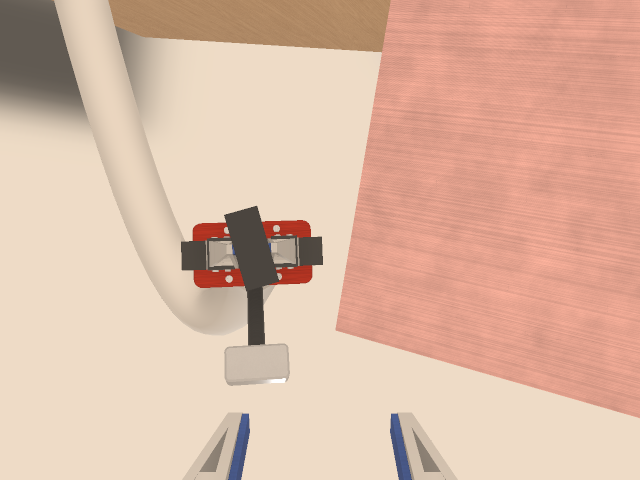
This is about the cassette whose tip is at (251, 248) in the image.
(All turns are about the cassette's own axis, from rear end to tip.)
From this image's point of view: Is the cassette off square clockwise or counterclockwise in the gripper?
counterclockwise
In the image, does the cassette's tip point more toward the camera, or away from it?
toward
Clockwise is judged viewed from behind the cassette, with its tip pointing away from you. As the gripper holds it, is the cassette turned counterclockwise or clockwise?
clockwise
